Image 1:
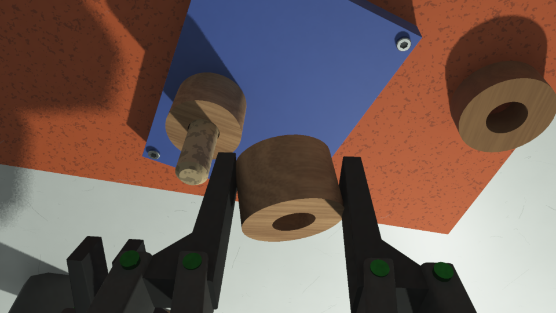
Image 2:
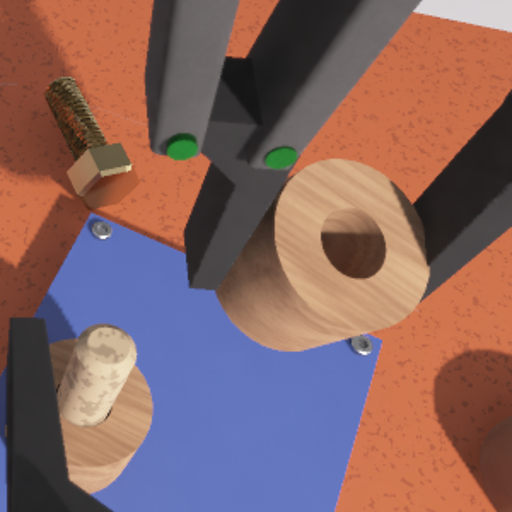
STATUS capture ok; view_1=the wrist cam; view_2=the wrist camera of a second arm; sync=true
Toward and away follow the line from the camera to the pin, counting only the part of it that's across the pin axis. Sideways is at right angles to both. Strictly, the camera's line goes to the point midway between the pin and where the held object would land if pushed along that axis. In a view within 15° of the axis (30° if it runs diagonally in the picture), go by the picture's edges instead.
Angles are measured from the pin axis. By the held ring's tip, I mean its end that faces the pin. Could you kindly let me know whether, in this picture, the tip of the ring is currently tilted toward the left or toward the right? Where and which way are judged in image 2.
The tip is tilted toward the left.
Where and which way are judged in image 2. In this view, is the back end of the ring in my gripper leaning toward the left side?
No
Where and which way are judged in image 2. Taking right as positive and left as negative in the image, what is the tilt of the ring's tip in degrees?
-18°
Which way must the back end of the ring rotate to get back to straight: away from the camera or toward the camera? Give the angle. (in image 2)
Away from the camera, 8°
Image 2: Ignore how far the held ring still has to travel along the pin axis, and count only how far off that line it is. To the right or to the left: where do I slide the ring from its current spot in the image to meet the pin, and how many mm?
To the left, 22.0 mm
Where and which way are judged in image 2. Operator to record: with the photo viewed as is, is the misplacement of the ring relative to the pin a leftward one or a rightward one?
Rightward
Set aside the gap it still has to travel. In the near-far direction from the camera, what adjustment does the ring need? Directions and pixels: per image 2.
Move it nearer the camera.
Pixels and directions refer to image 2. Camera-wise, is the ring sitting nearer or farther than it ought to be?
farther
